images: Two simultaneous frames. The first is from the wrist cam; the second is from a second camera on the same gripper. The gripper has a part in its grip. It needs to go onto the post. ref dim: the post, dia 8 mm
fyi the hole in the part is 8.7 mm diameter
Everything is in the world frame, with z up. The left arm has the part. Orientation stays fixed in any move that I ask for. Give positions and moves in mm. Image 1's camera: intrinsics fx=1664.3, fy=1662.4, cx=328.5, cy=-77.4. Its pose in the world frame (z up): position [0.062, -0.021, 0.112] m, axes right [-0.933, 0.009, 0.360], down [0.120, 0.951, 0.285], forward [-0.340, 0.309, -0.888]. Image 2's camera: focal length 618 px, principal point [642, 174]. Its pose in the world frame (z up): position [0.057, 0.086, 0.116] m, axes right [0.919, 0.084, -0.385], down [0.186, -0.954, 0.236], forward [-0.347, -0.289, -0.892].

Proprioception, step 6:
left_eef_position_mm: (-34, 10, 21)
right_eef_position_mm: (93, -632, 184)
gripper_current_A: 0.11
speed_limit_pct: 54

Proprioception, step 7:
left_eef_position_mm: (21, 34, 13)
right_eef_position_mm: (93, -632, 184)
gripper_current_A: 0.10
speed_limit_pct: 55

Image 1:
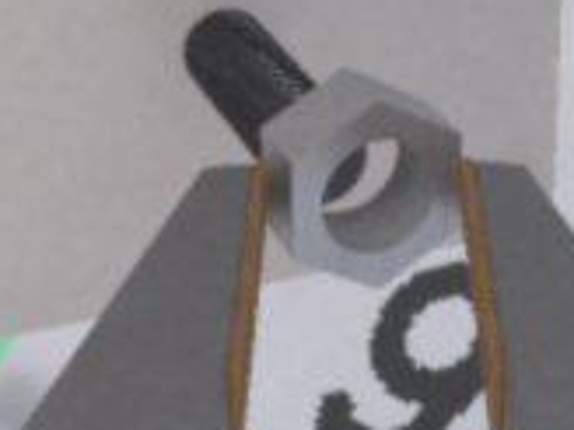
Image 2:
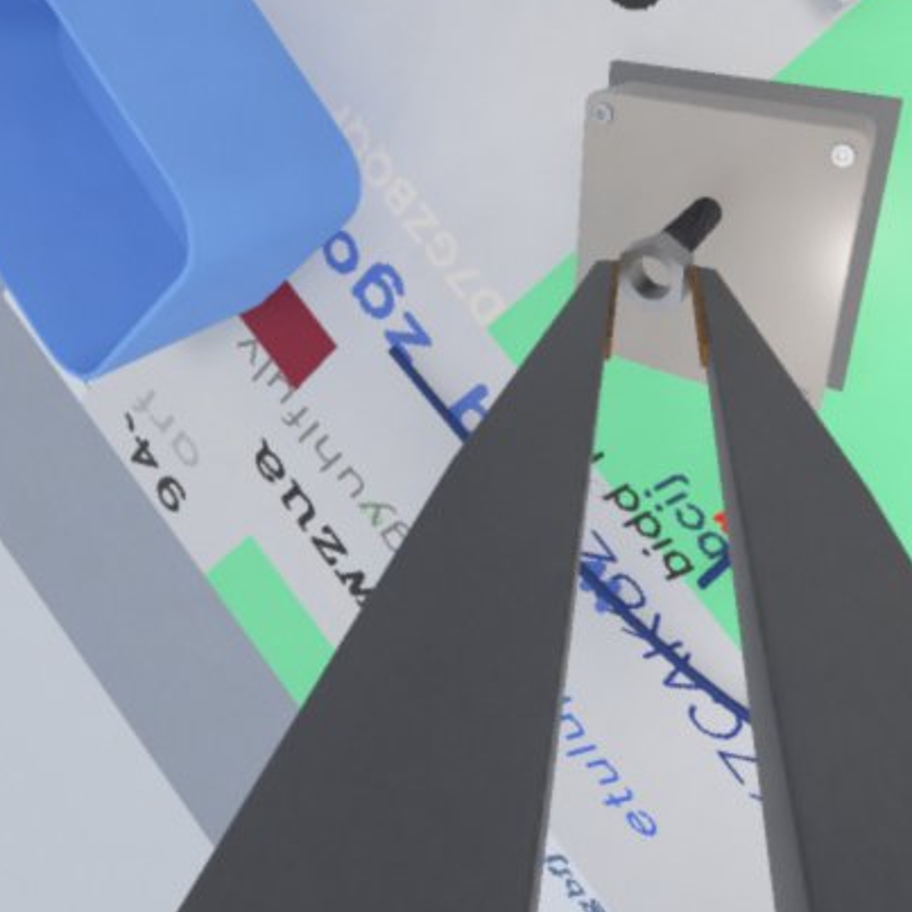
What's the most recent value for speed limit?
55%

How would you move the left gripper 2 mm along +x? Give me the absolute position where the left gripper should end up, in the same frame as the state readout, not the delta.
(23, 34, 13)

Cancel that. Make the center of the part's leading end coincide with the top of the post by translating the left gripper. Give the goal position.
(21, 36, 9)
